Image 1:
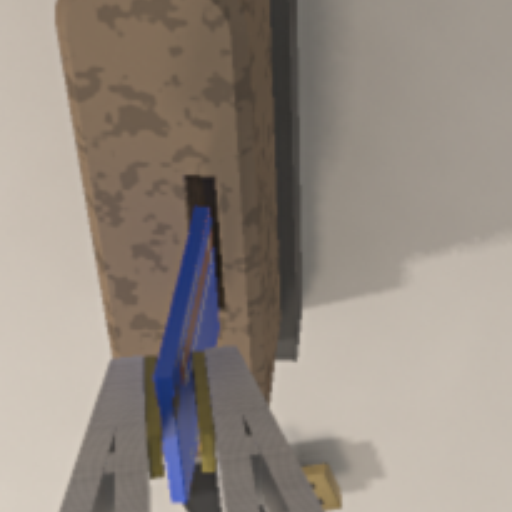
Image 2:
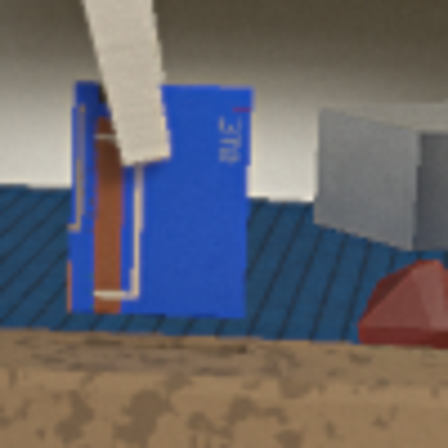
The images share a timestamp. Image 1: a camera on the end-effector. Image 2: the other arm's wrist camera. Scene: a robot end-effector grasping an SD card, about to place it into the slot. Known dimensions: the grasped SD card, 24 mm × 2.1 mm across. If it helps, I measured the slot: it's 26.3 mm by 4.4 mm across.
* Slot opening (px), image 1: [206, 246]
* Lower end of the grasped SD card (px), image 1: [207, 269]
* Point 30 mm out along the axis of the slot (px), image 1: [172, 401]
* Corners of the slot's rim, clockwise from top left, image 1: [184, 176], [215, 177], [225, 310], [197, 309]
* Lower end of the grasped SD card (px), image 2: [156, 313]
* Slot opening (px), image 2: [149, 344]
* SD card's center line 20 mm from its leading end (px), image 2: [160, 171]
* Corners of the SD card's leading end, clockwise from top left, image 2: [70, 308], [243, 315], [243, 319], [68, 312]
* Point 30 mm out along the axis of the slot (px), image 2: [155, 130]
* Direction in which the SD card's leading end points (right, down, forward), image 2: [-0.03, 0.91, 0.42]
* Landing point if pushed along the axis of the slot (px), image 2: [155, 343]
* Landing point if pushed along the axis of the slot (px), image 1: [211, 250]
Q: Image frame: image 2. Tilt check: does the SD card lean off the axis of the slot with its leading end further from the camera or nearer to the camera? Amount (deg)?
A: 0 degrees
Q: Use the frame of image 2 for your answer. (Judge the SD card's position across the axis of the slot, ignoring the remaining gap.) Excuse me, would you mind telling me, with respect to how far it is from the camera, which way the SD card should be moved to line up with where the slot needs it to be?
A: Nearer the camera
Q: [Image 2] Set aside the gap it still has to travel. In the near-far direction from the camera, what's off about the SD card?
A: It's too far from the camera.
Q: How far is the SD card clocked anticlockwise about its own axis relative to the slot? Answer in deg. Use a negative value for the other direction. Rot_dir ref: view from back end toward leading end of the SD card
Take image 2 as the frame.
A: 0
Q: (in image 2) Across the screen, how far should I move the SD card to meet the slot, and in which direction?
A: 0.8 mm to the left
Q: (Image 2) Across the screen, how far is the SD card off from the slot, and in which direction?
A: 0.8 mm to the right
